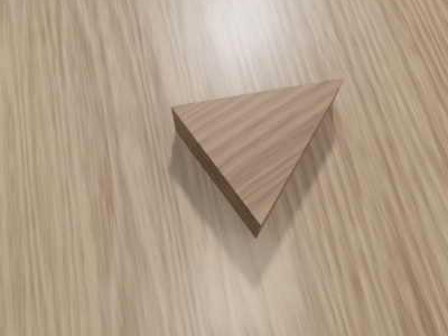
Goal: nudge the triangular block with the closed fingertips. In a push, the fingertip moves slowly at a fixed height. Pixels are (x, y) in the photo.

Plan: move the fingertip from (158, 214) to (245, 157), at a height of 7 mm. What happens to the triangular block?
It slides along with almost no turn.
